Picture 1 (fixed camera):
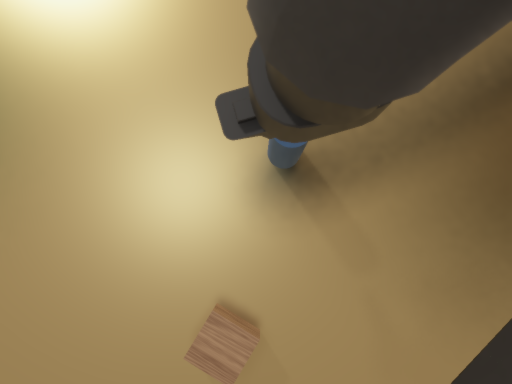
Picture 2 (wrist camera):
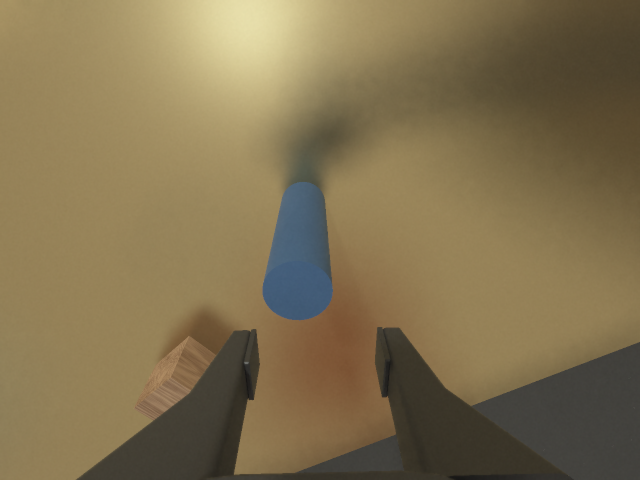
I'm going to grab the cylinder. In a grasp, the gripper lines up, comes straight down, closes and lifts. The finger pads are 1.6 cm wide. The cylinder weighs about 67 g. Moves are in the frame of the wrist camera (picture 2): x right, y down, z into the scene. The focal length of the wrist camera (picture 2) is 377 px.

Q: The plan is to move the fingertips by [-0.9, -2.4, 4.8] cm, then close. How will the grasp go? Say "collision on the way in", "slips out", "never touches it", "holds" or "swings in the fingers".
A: holds

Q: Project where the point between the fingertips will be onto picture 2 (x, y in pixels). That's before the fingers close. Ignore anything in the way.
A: [300, 267]

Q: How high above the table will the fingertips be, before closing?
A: 8.6 cm

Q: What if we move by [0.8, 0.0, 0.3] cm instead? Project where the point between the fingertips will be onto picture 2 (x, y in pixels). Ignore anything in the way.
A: [340, 343]

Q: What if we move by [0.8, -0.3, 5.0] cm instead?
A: [333, 310]

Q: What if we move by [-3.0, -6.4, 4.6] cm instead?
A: [255, 182]
